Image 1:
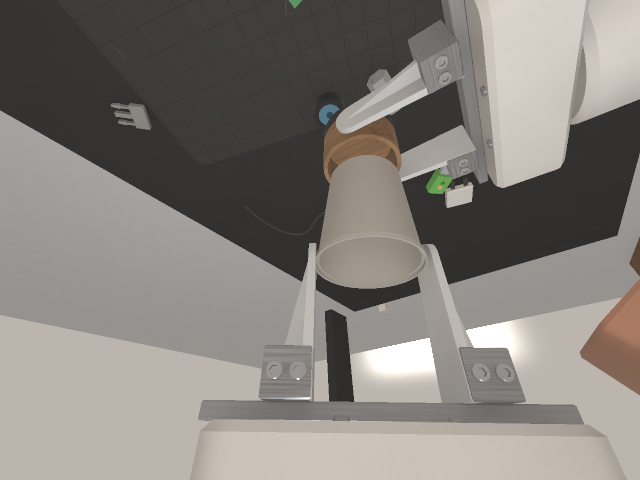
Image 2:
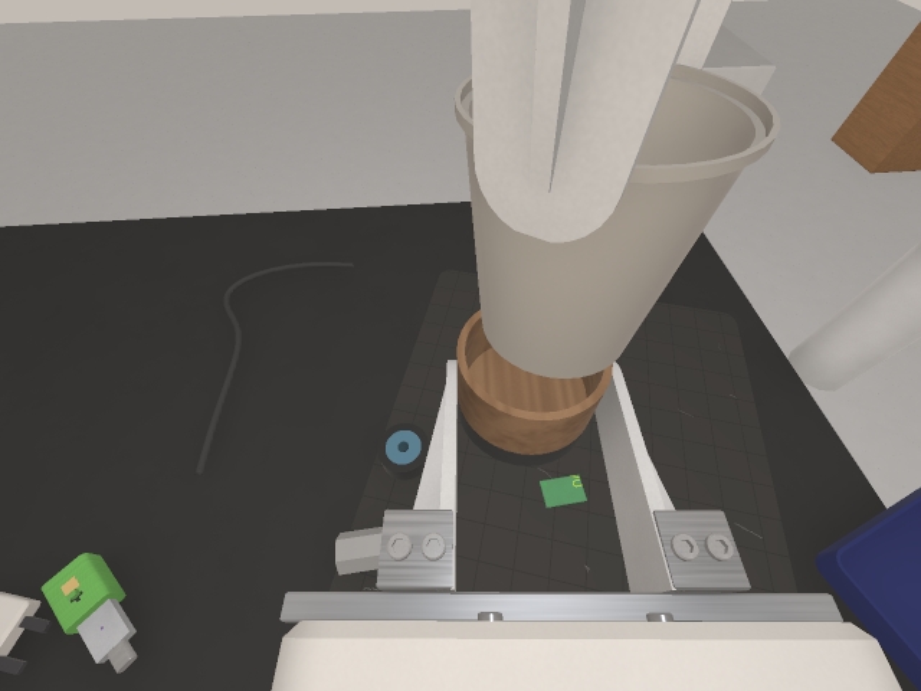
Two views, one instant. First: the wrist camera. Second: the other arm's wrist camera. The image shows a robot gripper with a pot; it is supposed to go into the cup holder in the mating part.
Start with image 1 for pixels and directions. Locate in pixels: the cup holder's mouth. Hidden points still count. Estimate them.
(362, 168)

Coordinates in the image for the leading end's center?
(364, 182)

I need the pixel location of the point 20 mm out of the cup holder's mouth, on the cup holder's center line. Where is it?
(364, 190)

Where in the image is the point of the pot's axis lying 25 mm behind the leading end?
(366, 215)

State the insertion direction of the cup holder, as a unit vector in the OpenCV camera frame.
[0.01, -0.82, 0.57]

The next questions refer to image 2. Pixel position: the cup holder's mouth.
(533, 351)

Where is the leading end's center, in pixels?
(553, 320)

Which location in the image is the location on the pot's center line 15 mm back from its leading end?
(563, 279)

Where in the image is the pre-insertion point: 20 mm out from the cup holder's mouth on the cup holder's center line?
(544, 307)

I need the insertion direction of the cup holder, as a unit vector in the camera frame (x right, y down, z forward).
[0.00, 0.62, 0.79]

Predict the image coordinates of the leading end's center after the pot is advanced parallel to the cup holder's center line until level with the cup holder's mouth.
(543, 355)

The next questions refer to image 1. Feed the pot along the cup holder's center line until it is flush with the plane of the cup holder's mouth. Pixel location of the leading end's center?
(362, 163)

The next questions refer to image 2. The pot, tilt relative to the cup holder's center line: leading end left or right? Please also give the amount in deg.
1° right

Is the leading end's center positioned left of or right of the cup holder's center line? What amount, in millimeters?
3.3 mm right

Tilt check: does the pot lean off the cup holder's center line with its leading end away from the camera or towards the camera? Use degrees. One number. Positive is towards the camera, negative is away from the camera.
+2

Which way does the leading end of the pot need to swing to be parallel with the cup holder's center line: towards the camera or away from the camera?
away

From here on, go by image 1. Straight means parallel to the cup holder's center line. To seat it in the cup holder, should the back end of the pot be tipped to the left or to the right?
right

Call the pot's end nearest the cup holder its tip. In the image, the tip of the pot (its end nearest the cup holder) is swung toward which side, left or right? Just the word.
right
